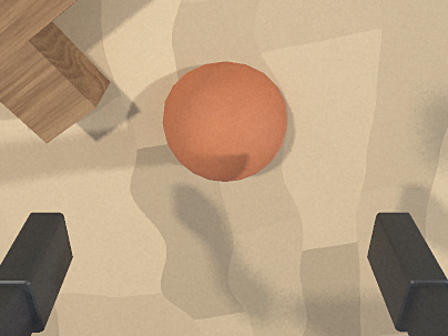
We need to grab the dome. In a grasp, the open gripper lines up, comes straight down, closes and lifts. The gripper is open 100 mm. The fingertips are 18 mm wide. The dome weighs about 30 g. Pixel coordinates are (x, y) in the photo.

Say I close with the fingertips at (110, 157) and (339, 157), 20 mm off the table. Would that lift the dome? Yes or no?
No
